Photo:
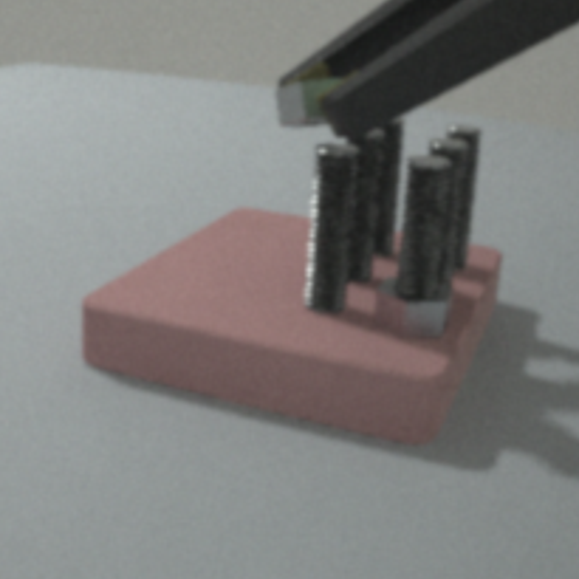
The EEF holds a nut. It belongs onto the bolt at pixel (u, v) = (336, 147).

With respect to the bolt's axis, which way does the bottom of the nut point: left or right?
right

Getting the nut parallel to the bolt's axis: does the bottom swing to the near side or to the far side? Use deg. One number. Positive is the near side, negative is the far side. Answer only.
-16

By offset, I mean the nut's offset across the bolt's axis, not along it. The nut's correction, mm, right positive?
5 mm

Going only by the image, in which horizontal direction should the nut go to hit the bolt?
Rightward

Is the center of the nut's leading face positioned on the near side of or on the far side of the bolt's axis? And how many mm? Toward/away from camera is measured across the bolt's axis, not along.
Can't tell exactly from this view: somewhere between 3 mm to the near side and 14 mm to the far side. A closer look or another angle would help.

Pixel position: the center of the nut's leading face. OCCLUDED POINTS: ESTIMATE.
(318,122)

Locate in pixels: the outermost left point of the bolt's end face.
(315,145)

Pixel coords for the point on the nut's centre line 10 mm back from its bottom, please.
(314,86)

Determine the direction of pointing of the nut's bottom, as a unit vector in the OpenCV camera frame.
[0.10, 0.99, 0.02]

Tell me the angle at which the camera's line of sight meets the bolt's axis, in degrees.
79°

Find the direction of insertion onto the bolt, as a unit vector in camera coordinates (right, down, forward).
[0.00, 0.94, 0.33]

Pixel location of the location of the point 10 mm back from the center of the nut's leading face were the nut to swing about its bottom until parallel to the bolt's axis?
(320,86)

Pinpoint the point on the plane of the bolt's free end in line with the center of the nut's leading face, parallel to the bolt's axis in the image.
(318,139)
